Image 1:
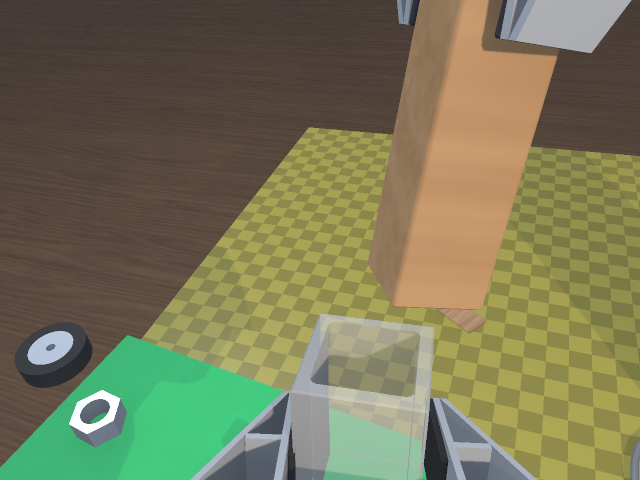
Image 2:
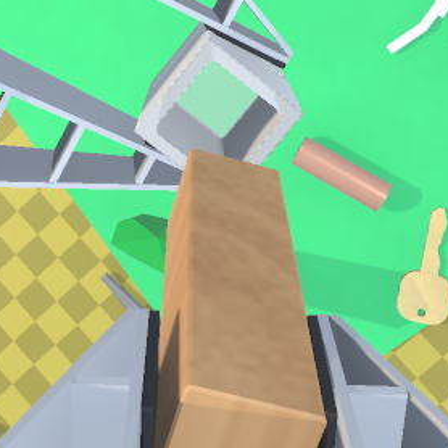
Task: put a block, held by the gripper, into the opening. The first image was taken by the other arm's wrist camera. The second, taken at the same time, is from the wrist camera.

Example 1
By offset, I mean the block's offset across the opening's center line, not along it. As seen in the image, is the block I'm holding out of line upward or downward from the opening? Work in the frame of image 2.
downward

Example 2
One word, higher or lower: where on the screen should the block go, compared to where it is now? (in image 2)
higher

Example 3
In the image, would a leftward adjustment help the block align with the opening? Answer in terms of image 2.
Yes

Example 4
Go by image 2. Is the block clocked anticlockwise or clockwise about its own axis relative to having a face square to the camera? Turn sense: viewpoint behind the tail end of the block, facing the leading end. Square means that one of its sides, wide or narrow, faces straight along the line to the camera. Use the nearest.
Clockwise

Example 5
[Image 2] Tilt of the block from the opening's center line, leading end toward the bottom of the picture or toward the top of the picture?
Up

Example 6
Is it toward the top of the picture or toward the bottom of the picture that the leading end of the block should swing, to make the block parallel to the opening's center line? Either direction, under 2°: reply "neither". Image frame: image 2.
Down

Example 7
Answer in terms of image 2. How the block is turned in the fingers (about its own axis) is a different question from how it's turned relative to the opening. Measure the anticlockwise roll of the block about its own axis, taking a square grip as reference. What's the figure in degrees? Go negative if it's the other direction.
-14

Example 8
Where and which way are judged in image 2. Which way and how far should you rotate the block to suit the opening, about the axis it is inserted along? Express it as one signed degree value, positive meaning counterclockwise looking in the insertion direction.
-23°

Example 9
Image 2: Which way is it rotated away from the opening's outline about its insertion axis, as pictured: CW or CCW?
CCW
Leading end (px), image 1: [421, 286]
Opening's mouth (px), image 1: [367, 355]
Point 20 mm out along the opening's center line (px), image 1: [370, 270]
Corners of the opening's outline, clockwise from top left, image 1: [329, 321], [420, 332], [414, 398], [308, 382]
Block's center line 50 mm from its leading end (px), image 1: [486, 20]
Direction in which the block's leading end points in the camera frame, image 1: [-0.15, 0.91, 0.38]
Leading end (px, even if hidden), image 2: [222, 198]
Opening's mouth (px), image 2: [218, 123]
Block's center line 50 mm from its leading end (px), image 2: [231, 363]
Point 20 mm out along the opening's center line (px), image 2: [220, 147]
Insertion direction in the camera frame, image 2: [0.04, -0.16, 0.99]
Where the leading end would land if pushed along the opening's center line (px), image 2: [221, 179]
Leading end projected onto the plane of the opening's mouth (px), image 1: [417, 336]
